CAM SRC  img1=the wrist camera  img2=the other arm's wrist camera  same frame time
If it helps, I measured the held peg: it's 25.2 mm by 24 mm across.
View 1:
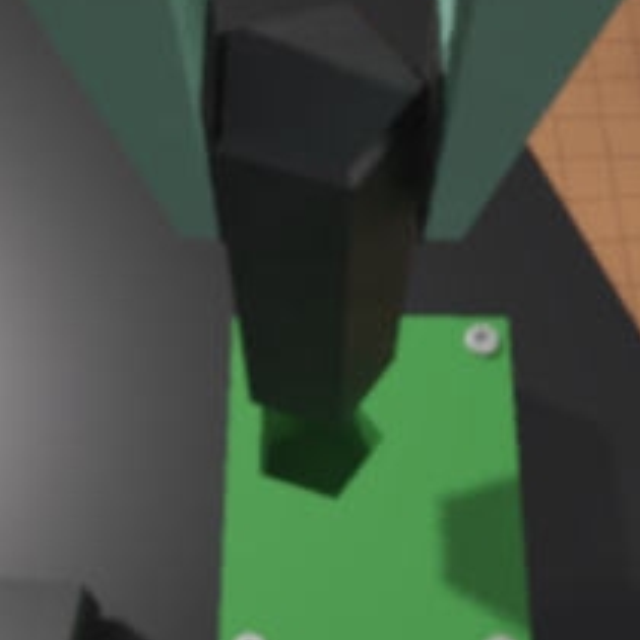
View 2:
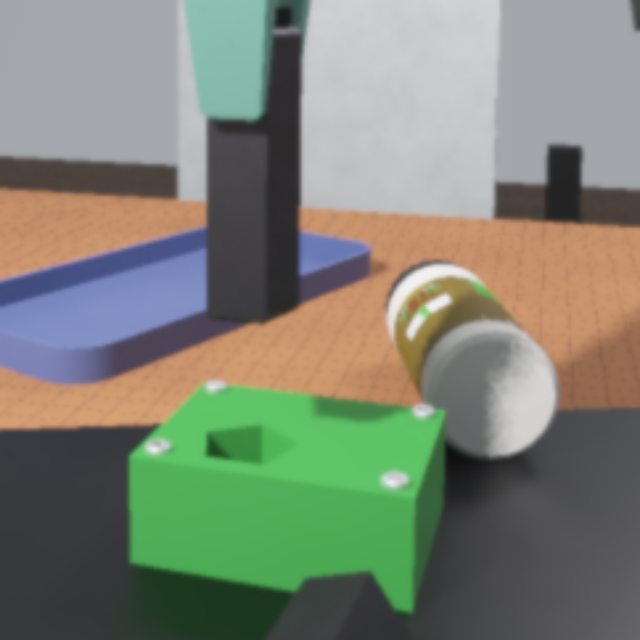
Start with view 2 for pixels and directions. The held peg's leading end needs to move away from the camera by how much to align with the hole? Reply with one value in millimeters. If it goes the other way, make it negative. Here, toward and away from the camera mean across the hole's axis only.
0.0
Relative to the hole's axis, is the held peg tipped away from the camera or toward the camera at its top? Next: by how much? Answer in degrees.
0 degrees
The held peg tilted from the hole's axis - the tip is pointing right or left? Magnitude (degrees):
0 degrees
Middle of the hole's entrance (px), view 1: (315, 436)
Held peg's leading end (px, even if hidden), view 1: (315, 362)
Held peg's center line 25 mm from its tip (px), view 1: (315, 292)
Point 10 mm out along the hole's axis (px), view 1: (315, 418)
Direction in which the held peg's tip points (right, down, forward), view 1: [0.01, 0.43, 0.90]
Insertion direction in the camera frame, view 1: [0.01, 0.43, 0.90]
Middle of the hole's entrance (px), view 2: (247, 443)
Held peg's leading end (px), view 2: (248, 311)
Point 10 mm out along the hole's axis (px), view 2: (247, 407)
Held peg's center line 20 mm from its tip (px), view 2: (248, 235)
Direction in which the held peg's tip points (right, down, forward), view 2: [-0.01, 0.99, 0.12]
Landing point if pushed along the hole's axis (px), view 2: (247, 443)
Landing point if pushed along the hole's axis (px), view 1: (315, 436)
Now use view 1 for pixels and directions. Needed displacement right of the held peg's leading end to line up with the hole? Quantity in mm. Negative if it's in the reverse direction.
-0.1
